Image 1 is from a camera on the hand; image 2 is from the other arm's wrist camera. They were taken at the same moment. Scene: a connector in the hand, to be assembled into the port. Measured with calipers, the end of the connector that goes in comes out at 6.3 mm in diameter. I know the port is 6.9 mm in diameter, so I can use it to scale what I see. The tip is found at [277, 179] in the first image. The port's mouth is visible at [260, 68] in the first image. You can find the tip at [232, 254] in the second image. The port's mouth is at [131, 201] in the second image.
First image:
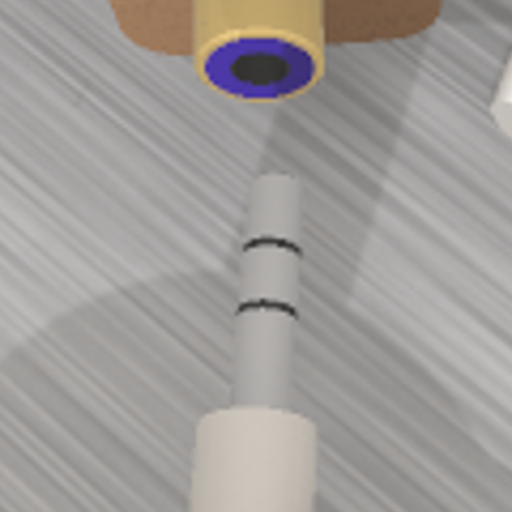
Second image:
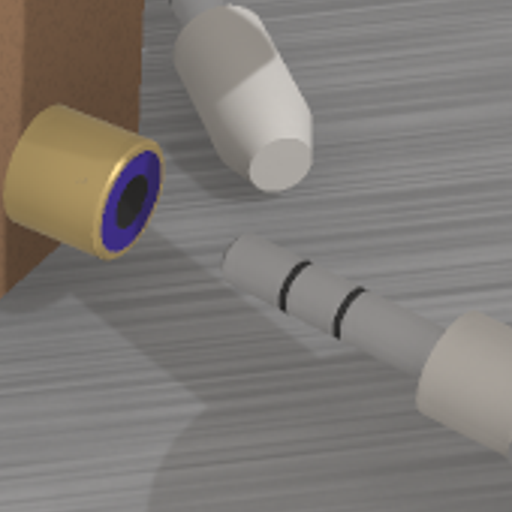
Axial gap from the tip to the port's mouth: 13.3 mm
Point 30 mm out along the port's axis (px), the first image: [266, 303]
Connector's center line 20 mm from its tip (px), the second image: [375, 325]
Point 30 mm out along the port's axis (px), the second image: [355, 293]
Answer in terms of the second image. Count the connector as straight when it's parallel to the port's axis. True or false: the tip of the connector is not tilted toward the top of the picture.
False
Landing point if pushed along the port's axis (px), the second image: [136, 215]
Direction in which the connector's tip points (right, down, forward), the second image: [-0.70, -0.48, 0.53]
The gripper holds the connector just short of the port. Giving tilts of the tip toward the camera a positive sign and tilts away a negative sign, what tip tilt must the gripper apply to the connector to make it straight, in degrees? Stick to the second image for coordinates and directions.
+4°
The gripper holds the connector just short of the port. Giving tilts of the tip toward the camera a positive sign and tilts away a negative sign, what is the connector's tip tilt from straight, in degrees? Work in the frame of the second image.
-4°
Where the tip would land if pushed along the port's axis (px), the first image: [274, 81]
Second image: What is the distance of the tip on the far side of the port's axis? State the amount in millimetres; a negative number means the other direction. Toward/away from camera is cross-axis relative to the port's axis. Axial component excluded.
+2.8
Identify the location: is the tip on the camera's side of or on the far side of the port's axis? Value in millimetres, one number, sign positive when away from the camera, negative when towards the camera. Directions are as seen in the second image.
+2.8
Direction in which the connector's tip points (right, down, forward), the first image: [0.00, -0.91, 0.41]
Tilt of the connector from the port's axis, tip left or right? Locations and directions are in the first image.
Right
